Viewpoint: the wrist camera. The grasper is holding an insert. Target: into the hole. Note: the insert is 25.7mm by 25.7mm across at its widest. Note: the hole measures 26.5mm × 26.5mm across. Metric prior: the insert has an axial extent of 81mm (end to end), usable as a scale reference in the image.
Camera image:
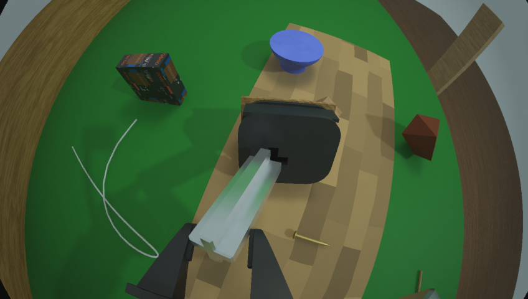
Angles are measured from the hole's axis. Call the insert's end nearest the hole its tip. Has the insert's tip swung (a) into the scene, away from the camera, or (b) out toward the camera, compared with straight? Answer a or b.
a

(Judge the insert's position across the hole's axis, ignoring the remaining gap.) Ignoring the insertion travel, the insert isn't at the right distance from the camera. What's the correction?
Move it farther from the camera.

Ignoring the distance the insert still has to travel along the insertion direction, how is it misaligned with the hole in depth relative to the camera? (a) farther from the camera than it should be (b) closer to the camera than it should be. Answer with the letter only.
b

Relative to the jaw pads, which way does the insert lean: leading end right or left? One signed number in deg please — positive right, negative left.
+19

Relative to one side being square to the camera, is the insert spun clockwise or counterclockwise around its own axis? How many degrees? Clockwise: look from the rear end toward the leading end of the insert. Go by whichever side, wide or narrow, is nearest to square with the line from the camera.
Counterclockwise, 23°
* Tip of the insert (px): (265, 162)
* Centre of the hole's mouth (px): (272, 160)
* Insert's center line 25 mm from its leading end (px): (253, 182)
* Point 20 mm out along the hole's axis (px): (272, 176)
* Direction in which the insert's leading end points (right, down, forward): [0.34, -0.49, 0.80]
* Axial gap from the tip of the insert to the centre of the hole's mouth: 11.2 mm
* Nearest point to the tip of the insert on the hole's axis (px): (272, 169)
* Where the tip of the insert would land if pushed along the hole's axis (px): (266, 153)
